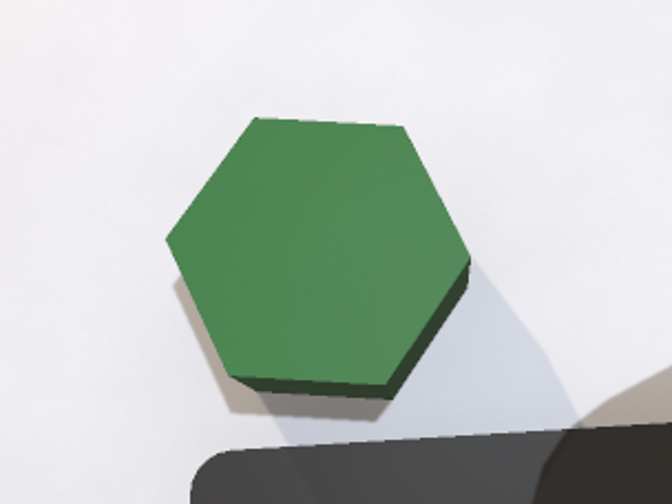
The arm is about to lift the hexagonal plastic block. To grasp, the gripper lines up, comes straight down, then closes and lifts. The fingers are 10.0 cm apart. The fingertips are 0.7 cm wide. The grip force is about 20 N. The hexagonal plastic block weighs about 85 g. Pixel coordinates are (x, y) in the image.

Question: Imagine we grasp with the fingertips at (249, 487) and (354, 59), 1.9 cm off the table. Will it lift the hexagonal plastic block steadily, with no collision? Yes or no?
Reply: Yes
